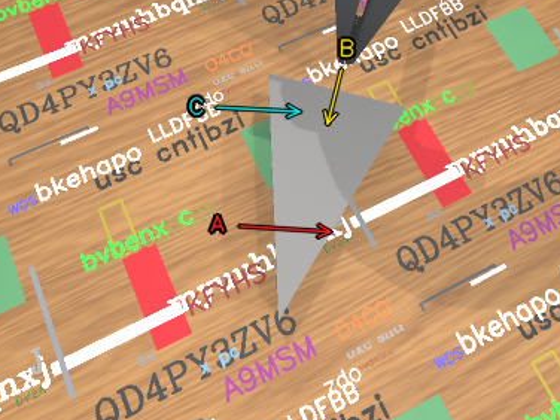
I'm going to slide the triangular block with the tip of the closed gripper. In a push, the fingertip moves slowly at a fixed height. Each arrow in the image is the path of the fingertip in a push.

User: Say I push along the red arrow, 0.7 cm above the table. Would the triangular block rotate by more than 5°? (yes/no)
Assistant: yes

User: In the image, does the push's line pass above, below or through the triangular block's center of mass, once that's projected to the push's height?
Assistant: Below it

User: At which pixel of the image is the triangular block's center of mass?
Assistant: (314, 173)
